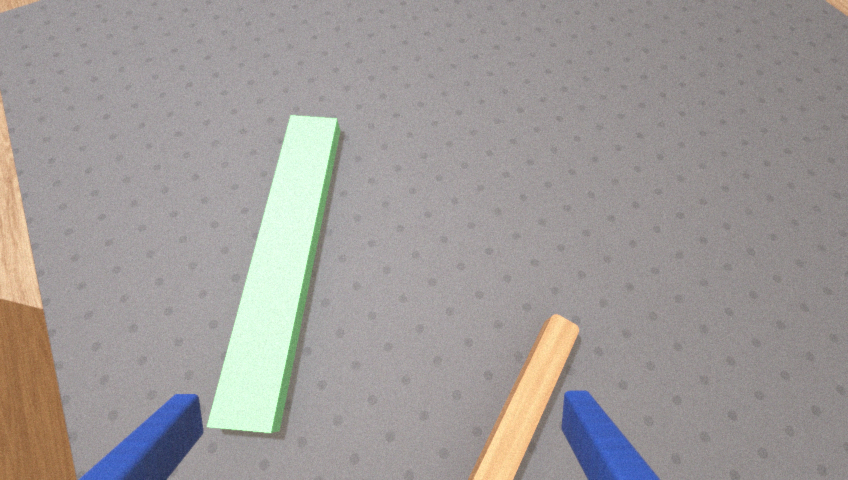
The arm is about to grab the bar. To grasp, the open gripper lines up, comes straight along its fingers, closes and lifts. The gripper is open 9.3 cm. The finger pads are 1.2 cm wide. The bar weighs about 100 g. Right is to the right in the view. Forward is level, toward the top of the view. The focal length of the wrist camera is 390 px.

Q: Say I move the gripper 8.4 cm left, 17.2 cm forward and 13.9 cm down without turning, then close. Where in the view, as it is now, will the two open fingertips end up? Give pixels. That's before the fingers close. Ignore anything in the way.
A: (236, 161) and (359, 160)

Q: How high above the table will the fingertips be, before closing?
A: 0.7 cm

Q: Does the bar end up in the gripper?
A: Yes

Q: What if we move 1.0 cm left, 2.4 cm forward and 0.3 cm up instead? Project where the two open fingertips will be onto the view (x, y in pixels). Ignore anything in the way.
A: (178, 320) and (517, 317)

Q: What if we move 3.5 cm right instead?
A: (337, 414) and (697, 411)

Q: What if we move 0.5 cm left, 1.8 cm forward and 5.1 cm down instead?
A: (265, 361) and (501, 359)

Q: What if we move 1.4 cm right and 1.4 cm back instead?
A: (245, 479) and (627, 475)
